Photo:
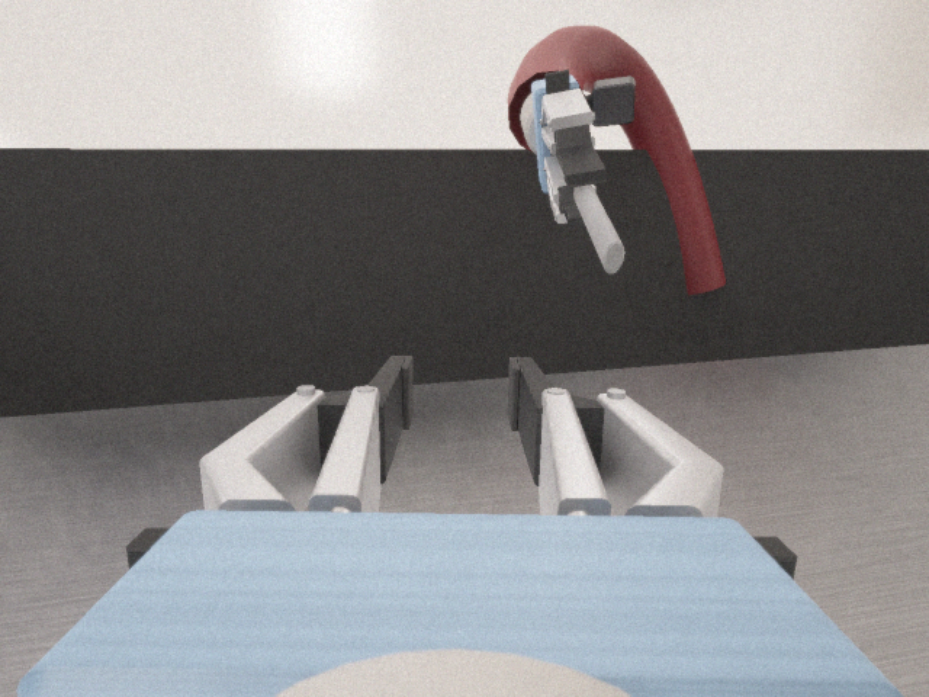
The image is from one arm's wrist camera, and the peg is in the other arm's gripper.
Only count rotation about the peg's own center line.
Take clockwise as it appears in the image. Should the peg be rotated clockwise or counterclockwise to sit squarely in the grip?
Counterclockwise
